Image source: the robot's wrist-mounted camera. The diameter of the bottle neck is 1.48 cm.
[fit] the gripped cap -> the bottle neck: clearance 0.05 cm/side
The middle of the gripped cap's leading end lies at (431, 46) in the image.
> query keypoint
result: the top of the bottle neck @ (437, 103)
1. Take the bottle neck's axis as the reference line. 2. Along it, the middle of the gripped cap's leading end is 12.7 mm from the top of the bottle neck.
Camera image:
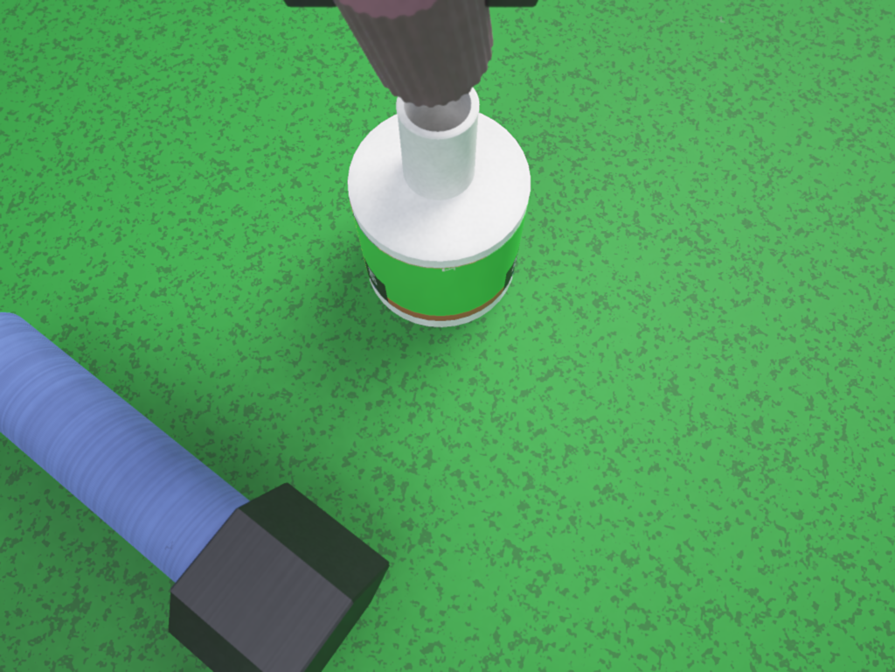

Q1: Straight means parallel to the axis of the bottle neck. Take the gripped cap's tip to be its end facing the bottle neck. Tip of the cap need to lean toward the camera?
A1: Yes
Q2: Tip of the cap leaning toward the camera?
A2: No
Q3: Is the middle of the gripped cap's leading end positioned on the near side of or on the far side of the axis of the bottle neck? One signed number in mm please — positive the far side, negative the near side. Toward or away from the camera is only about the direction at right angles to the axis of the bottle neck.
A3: 1
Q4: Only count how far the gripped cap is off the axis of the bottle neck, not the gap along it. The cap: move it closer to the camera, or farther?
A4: Closer
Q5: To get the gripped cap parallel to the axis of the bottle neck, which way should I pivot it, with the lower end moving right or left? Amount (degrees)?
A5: 8° left
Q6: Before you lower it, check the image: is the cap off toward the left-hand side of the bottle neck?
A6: Yes
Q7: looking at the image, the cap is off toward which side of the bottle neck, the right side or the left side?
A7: the left side
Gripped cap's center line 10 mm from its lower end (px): (421, 16)
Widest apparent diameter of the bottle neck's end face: 83 px
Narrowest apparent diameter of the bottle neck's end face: 67 px
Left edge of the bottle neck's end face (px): (396, 104)
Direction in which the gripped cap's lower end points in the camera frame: [0.13, 0.02, 0.99]
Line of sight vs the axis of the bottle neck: 40°
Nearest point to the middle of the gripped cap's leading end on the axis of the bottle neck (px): (436, 50)
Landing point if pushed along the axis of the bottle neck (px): (433, 99)
